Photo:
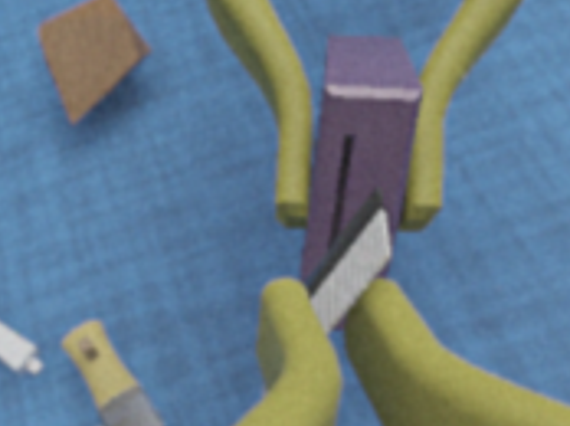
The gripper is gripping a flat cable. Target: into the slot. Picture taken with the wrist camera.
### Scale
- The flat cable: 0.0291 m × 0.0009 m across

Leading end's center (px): (323, 260)
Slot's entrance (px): (336, 223)
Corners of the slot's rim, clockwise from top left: (344, 135), (354, 136), (329, 301), (320, 300)
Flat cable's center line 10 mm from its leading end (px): (322, 288)
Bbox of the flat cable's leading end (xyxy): [273, 187, 379, 324]
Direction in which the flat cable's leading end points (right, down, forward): [0.26, -0.46, 0.85]
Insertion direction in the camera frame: [0.26, -0.46, 0.85]
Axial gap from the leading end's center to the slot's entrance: 8.0 mm
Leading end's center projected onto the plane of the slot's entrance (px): (324, 240)
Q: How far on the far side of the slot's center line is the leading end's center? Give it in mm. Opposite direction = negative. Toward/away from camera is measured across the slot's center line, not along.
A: 3.2
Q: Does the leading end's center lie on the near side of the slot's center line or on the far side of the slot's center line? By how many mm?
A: Far side, 3.2 mm
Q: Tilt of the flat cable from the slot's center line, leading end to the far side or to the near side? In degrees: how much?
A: 0.0°
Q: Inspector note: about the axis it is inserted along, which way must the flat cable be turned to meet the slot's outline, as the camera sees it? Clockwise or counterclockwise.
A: counterclockwise
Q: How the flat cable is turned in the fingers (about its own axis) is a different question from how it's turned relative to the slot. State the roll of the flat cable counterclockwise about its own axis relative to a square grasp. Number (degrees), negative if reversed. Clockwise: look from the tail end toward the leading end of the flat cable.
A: -26.3
